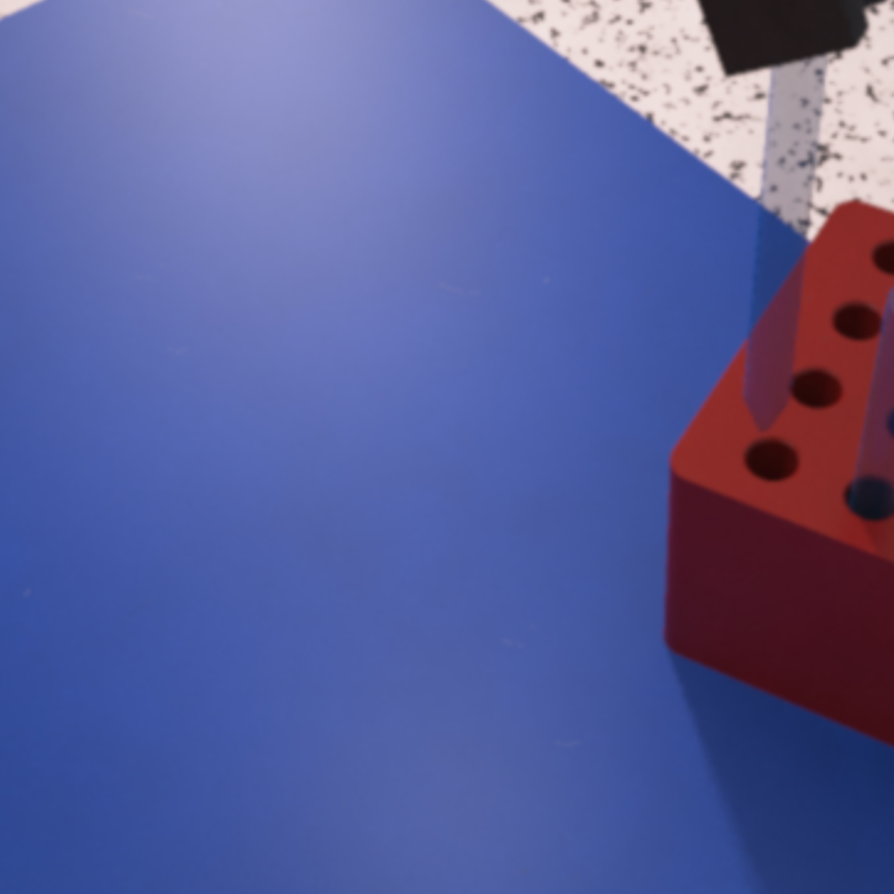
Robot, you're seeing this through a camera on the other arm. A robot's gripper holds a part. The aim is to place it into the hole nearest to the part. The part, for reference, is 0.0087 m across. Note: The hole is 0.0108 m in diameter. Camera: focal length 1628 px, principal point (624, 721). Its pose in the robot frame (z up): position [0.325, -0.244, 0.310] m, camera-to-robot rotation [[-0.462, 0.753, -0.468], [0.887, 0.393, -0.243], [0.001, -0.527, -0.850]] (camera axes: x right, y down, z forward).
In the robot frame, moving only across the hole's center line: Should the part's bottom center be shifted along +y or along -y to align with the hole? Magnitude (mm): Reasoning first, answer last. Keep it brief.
Move right ≈ 2.6 mm, along [-0.34, 0.94, 0.00]
Move farther from the camera ≈ 2.9 mm, along [-0.94, -0.34, 0.00]
y: 2.6 × 0.94 + 2.9 × -0.34 = 1.5 mm
Final answer: +y, 1.5 mm

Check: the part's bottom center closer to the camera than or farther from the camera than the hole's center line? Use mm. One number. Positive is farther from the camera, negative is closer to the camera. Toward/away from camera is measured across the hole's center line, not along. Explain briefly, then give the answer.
Bottom at (763, 428), hole at (772, 458)
Gap along the axis ≈ 11.6 mm
Pushed straight in, it lands at (758, 468)
Its miss has a component of 11.0 px closer to the camera
Scale that way ≈ 3.83 px/mm
Offset = 11.0 / 3.83 = 2.9 mm
Final answer: -2.9

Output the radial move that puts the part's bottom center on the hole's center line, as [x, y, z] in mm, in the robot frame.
[-3.6, 1.4, 0.0]

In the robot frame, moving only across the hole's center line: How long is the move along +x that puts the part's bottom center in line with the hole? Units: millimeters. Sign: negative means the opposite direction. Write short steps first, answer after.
Move right ≈ 2.6 mm, along [-0.34, 0.94, 0.00]
Move farther from the camera ≈ 2.9 mm, along [-0.94, -0.34, 0.00]
x: 2.6 × -0.34 + 2.9 × -0.94 = -3.6 mm
Final answer: -3.6

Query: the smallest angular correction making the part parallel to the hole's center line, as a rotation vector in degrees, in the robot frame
[-4, 9, 0]

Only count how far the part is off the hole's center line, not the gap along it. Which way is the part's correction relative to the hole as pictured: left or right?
Right

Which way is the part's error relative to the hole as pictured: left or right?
Left

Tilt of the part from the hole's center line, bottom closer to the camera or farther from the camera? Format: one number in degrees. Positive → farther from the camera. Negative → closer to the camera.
-10

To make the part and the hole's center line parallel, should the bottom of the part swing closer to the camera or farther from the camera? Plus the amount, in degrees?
farther, 10 degrees

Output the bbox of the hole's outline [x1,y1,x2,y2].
[746, 438, 799, 479]

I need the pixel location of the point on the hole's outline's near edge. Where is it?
(770, 479)

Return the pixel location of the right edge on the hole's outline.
(799, 461)

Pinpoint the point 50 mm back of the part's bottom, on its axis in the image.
(786, 194)

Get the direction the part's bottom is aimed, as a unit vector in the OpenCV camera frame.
[-0.01, 0.66, 0.75]

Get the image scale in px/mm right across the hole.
5.0

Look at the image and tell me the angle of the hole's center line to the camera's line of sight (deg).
41 degrees
